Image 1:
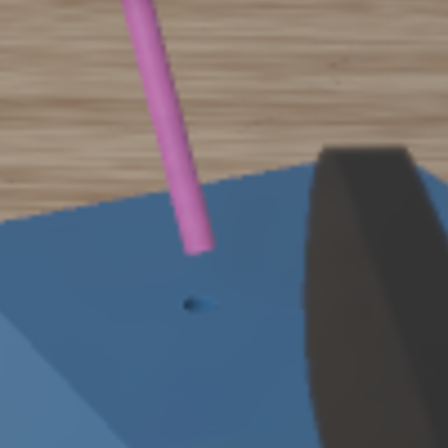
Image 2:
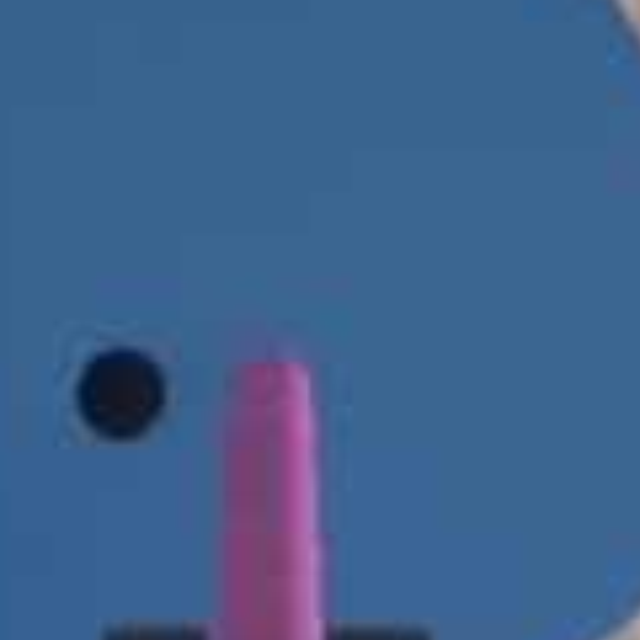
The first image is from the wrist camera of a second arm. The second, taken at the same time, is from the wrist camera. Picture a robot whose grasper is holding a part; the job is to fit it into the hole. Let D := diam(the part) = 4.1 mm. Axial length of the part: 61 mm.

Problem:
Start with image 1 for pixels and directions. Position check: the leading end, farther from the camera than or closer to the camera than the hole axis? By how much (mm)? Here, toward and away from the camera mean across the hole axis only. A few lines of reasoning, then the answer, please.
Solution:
Leading end at (200,248), hole at (199,304)
Gap along the axis ≈ 10.8 mm
Pushed straight in, it lands at (197,321)
Its miss has a component of 17.0 px closer to the camera
Scale that way ≈ 3.35 px/mm
Offset = 17.0 / 3.35 = 5.1 mm
Answer: Closer, 5.1 mm

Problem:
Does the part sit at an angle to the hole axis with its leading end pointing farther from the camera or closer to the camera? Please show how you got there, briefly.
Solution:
If it were straight, the part would be seen about 64° from end-on
It's seen about 80° from end-on
Its rear end leans 80 - 64 = 16° farther from the camera, so its leading end points closer to the camera
Answer: Closer

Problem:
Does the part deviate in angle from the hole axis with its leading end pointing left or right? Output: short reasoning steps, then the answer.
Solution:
Leading end at (200,248)
30 mm back along its center line: (144,29)
If it were straight, that would be at (208,35)
The difference has a component of 65.2 px left
At about 7.8 px/mm, that's 65.2 / 7.8 = 8.4 mm
Its rear end leans asin(8.4 / 30) = 16° that way, so its leading end points right
Answer: Right
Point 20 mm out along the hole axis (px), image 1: (204,170)
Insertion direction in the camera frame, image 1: [0.01, 0.89, 0.46]
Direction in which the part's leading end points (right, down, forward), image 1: [0.26, 0.95, 0.18]
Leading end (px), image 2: (266,391)
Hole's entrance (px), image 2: (120,393)
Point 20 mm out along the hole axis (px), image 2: (200,409)
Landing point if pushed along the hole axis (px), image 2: (218,384)
